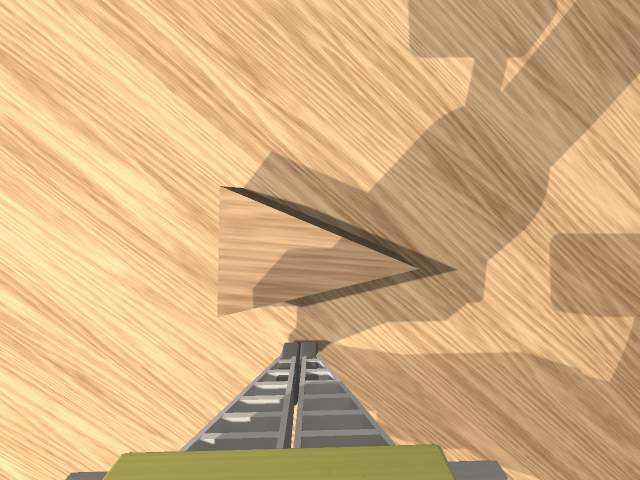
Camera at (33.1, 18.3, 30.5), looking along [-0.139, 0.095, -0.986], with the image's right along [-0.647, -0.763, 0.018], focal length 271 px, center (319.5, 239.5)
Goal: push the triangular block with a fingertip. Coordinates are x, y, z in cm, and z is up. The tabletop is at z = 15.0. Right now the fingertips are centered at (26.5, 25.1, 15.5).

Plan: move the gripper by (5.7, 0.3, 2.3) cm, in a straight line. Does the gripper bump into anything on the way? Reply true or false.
true
